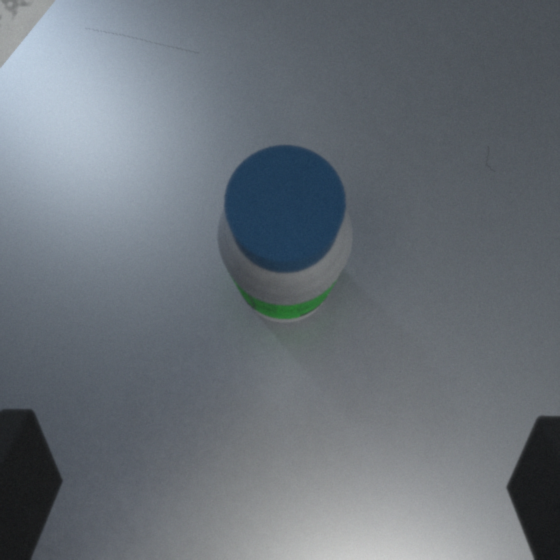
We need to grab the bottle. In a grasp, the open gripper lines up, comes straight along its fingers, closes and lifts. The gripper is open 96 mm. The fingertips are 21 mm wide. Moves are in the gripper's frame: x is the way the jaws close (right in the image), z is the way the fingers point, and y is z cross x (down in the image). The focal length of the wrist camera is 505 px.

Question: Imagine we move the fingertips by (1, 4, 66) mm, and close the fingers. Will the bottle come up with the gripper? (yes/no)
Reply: yes
